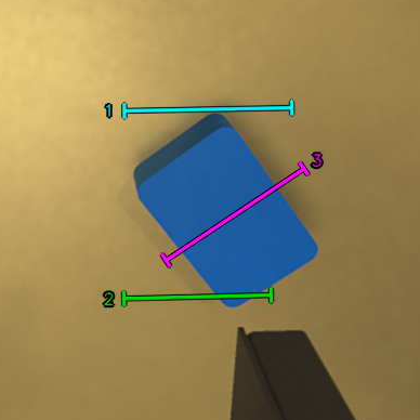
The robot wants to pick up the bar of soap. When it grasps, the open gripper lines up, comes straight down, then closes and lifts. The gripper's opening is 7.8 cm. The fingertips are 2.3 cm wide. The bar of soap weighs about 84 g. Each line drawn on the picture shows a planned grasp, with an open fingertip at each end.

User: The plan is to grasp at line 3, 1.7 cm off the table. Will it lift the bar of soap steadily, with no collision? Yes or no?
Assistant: Yes
